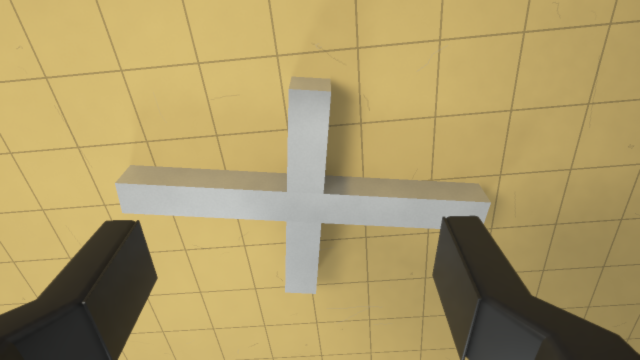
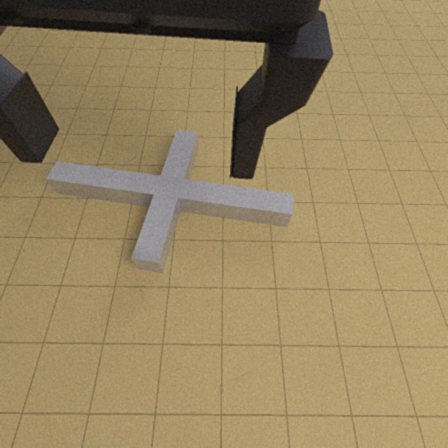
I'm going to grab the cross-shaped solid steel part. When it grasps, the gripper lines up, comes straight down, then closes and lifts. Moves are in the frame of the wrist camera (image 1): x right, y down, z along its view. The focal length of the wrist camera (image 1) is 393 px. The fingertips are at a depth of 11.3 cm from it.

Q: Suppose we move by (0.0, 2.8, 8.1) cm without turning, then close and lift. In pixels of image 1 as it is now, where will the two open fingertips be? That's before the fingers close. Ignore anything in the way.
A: (220, 278) and (388, 276)

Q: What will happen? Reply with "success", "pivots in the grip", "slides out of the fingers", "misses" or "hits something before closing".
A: misses

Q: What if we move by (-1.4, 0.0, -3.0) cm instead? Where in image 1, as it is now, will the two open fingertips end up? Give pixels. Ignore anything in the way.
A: (22, 275) and (412, 271)

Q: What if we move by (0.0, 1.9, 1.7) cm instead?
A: (173, 299) and (422, 296)

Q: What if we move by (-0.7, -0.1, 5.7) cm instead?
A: (189, 225) and (380, 222)

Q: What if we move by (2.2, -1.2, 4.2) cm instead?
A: (249, 200) and (460, 197)
